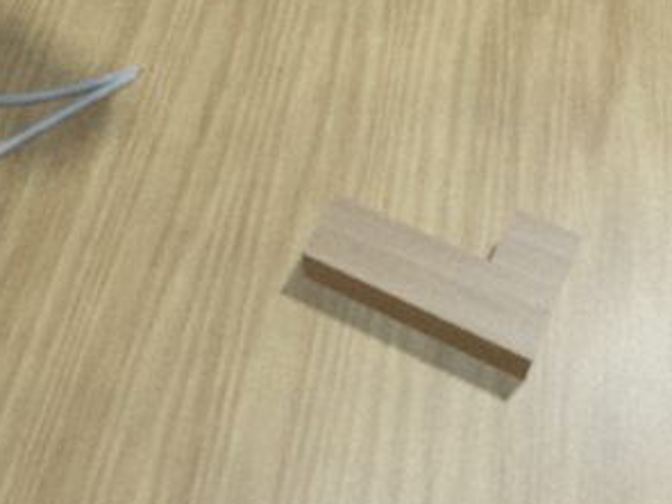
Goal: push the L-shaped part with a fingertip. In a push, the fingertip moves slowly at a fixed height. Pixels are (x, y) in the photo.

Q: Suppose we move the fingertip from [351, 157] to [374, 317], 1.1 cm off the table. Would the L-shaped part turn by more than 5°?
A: Yes.

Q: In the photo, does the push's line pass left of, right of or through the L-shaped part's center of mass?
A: Left of it

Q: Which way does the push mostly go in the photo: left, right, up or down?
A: down
